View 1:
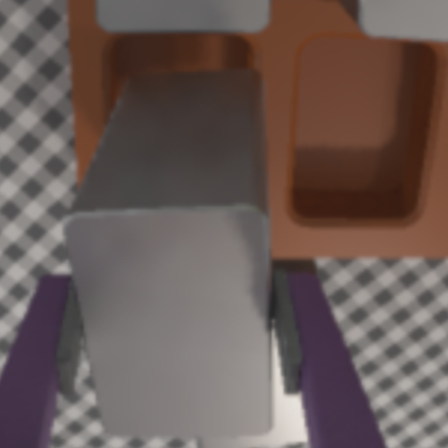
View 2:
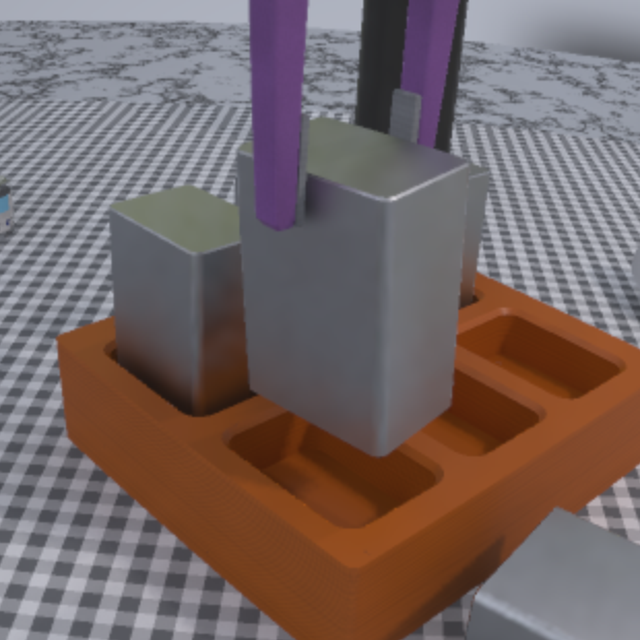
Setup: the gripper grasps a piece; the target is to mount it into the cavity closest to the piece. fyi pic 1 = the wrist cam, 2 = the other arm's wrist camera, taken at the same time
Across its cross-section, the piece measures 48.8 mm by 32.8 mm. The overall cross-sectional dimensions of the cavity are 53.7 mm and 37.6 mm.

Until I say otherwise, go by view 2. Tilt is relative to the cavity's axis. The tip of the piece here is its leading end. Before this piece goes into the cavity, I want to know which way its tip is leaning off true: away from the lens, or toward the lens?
Away from the lens
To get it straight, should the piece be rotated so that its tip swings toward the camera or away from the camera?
Toward the camera
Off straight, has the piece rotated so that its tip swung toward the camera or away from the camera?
Away from the camera
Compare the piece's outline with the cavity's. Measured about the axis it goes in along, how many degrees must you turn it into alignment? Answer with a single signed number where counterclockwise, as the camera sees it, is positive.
-5 degrees
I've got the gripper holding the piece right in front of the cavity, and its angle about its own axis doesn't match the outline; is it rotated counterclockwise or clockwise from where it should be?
It's rotated 5° counterclockwise from where it should be.
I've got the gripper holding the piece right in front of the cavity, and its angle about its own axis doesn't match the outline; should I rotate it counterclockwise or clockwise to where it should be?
Rotate it 5° clockwise.
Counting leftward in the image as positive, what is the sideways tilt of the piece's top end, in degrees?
3°
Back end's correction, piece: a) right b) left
a
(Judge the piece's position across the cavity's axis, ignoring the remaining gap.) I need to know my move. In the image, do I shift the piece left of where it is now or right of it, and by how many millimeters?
Left of it, 3.9 mm
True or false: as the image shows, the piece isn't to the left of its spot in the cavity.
True
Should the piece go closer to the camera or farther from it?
Closer
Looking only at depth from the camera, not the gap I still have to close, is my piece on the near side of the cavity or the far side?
It's on the far side.
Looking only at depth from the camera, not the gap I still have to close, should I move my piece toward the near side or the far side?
Toward the near side.
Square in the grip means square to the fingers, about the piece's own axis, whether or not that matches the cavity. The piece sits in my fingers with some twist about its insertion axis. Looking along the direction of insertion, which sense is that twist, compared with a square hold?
Counterclockwise
